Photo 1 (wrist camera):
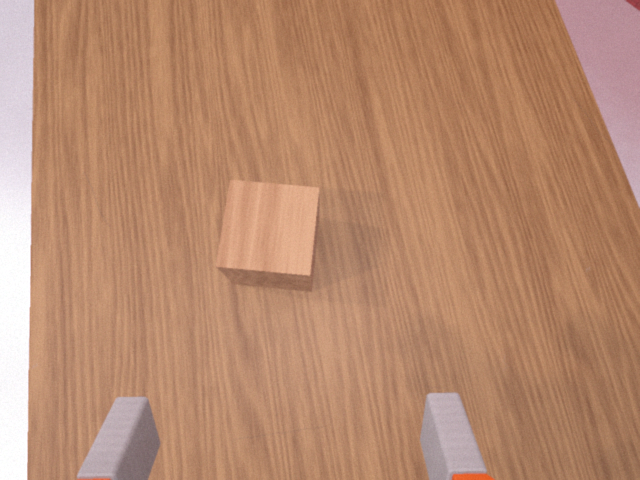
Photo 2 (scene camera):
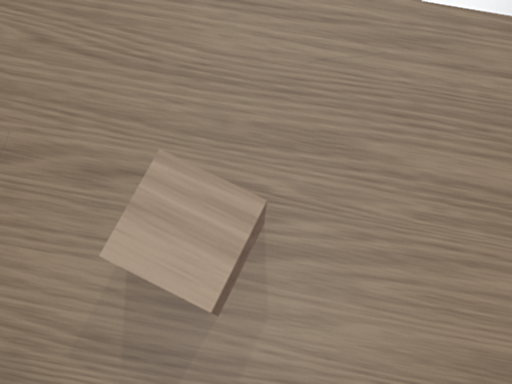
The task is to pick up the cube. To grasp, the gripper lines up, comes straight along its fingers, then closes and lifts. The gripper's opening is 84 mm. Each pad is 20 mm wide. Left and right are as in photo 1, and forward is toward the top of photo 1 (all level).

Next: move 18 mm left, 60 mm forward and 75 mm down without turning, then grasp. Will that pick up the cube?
No

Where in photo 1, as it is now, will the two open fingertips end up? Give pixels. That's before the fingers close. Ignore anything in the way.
(185, 280) and (348, 278)

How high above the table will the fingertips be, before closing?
55 mm
